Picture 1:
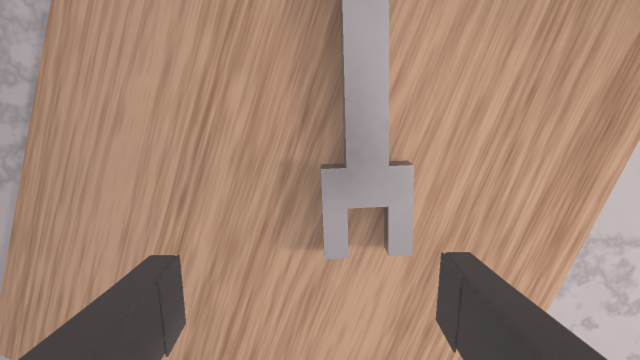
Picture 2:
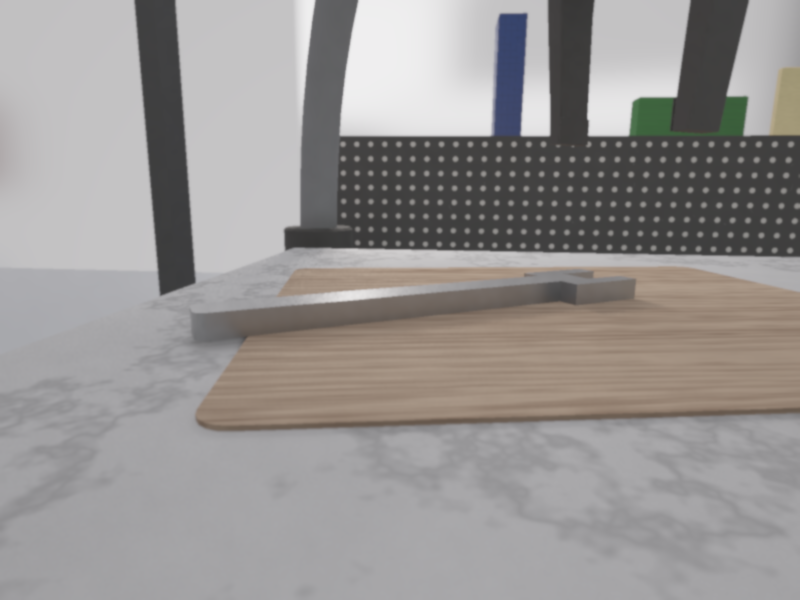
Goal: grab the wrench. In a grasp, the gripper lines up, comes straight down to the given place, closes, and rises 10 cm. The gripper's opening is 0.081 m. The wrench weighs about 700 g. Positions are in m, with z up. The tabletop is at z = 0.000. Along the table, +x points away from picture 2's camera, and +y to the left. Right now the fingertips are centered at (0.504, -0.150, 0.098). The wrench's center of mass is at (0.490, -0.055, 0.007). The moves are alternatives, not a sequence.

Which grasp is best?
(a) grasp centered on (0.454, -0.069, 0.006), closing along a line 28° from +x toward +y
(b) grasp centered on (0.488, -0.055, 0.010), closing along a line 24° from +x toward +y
(b)

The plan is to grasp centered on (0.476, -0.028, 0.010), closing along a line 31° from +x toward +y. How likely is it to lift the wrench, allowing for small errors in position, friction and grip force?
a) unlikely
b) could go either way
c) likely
b

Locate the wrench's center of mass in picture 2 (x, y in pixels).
(456, 297)

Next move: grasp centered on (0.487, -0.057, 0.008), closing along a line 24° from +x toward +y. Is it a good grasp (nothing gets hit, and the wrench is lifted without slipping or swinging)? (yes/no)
yes

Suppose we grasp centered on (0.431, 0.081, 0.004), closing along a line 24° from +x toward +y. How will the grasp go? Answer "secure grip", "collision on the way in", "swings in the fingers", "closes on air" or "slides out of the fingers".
swings in the fingers

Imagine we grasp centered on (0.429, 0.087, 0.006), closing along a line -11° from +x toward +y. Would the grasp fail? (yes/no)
yes

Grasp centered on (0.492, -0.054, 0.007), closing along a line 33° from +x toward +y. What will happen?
It's held firmly, and lifts cleanly.

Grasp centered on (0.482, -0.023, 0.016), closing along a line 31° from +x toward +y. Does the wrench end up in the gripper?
No

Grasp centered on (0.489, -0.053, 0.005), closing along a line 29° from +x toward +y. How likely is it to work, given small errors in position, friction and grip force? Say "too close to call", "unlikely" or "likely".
likely

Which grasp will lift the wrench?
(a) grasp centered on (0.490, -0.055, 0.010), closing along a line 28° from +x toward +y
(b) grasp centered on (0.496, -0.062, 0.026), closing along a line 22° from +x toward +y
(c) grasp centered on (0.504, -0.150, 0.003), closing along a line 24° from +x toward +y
(a)
